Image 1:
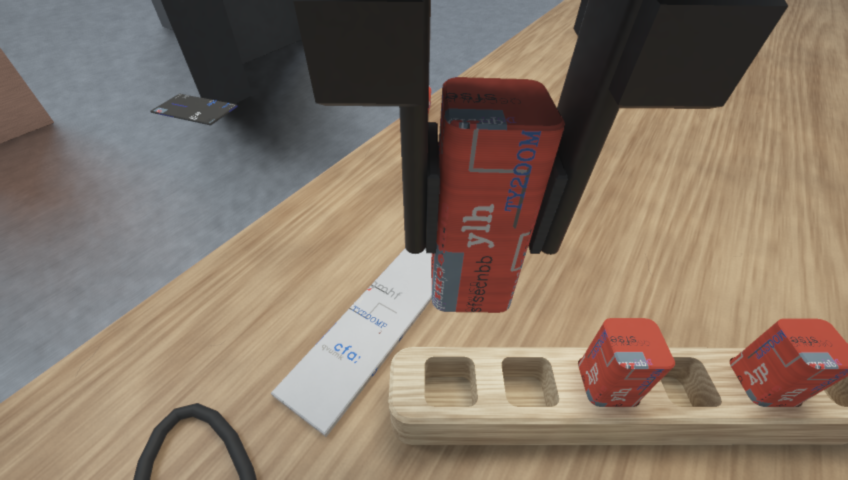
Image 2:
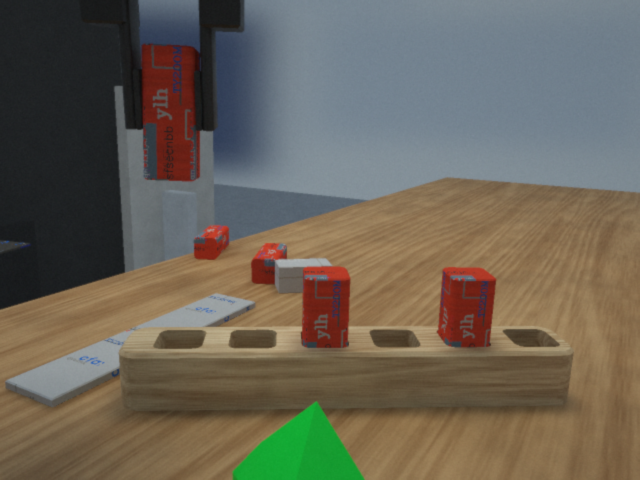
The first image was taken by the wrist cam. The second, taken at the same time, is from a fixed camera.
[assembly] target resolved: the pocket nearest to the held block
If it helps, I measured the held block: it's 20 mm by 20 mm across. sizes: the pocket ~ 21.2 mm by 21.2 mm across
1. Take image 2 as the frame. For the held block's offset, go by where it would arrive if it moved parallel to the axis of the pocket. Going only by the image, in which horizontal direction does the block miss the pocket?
Leftward
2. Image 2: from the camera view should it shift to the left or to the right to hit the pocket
to the right
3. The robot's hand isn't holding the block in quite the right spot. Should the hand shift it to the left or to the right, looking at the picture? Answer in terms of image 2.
It should shift it to the right.
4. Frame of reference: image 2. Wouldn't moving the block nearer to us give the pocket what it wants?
No
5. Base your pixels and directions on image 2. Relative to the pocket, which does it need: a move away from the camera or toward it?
away
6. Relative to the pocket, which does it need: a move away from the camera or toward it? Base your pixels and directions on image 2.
away
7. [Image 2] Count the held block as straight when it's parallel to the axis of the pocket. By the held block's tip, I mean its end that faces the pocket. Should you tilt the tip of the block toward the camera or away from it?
away
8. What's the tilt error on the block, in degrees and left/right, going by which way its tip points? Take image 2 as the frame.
1.6° left
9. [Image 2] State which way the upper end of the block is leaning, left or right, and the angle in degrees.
Right, 1.6 degrees
